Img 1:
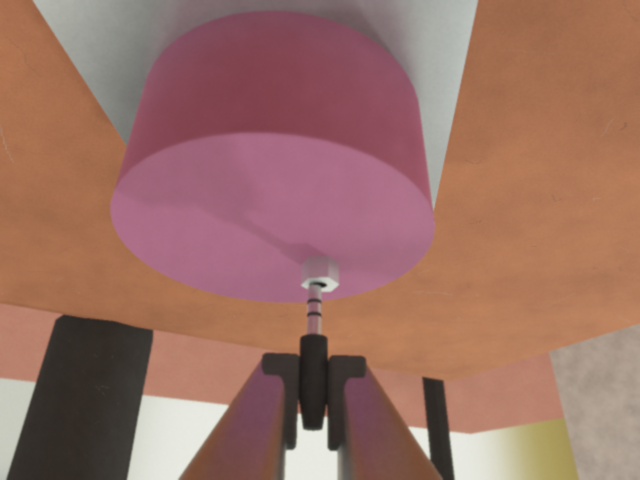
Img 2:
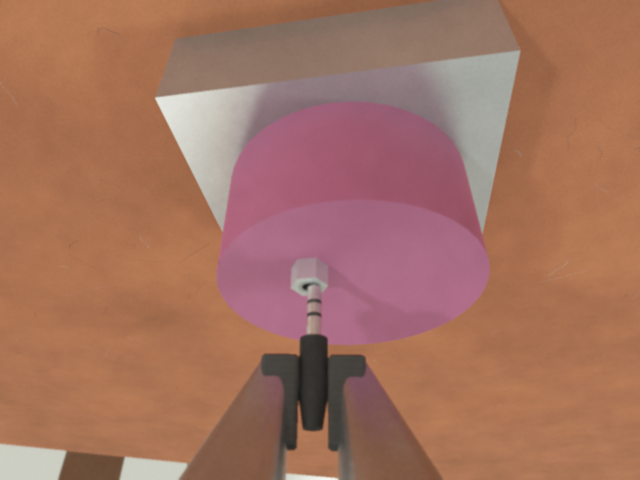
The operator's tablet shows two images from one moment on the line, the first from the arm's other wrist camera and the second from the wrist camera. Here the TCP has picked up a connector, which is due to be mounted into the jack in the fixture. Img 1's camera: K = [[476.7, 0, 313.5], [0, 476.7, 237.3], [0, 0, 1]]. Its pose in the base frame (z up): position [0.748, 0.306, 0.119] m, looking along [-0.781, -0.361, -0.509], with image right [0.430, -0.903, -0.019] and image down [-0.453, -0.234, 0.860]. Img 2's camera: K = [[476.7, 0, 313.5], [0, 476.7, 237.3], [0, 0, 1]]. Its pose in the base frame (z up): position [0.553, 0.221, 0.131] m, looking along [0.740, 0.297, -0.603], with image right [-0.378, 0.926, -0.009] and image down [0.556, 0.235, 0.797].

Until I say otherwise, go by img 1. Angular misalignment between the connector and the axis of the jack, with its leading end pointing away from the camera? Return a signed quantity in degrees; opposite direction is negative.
3.2
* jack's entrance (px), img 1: [320, 284]
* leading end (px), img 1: [314, 286]
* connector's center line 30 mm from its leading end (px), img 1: [312, 408]
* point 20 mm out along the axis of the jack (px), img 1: [319, 364]
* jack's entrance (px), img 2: [309, 286]
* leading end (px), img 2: [314, 286]
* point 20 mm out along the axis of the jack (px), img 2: [307, 362]
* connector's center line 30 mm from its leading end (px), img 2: [312, 409]
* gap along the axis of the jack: 0.2 mm
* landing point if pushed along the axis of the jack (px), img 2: [314, 285]
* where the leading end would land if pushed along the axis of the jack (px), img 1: [314, 285]
